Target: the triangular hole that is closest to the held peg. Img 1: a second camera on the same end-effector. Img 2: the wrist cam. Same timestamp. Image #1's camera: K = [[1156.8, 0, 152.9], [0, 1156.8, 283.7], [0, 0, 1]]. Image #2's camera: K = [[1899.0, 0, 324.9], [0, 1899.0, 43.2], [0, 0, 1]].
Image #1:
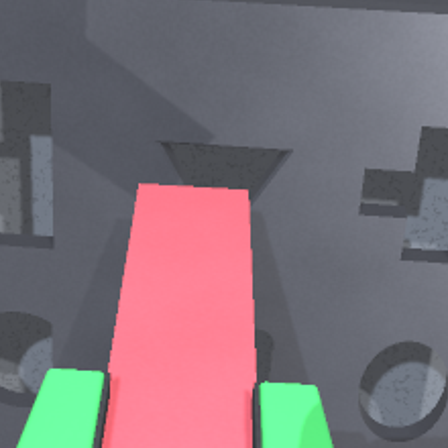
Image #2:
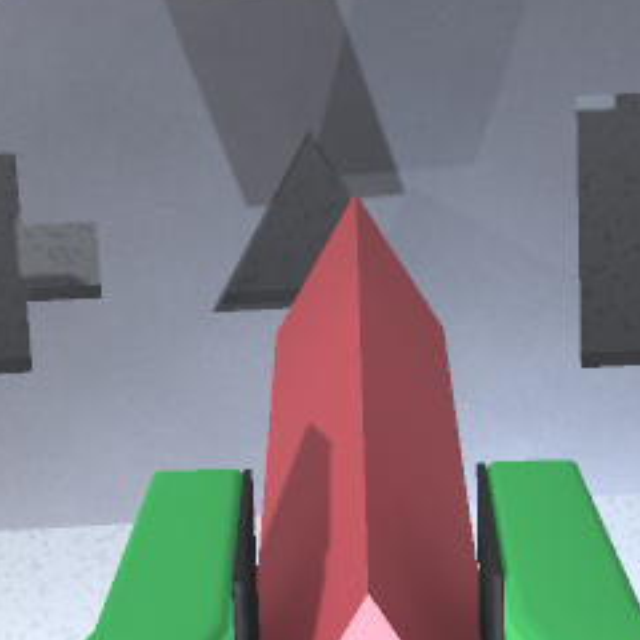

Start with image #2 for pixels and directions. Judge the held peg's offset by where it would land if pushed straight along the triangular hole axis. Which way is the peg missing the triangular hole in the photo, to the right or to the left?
It's missing it to the right.
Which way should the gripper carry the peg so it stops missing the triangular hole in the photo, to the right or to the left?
It should carry it to the left.
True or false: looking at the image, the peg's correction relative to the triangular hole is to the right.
False
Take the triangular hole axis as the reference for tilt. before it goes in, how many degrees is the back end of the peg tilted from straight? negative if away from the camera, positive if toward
-2°
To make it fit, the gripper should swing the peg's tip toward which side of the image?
Left
